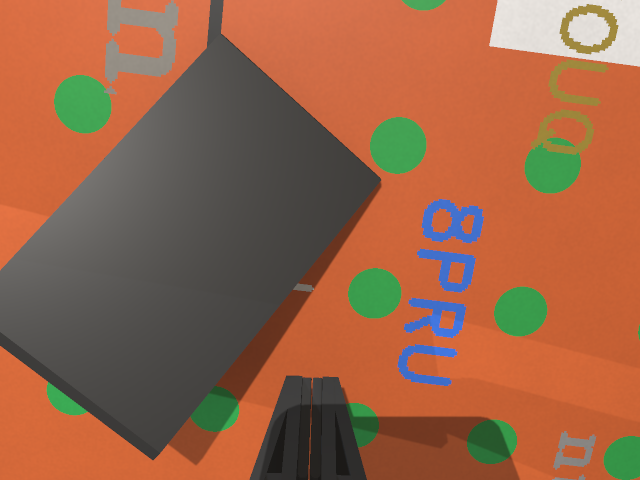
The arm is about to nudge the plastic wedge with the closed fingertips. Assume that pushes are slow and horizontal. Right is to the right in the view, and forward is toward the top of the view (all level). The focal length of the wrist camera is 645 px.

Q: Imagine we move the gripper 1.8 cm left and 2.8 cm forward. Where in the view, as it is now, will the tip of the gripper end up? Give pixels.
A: (210, 255)

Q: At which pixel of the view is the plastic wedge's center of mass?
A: (166, 265)

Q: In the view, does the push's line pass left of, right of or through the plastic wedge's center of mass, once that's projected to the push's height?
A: Right of it

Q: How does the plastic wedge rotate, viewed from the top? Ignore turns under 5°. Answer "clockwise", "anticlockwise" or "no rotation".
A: anticlockwise

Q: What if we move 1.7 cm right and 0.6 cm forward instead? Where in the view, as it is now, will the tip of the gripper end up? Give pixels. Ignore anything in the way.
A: (399, 371)
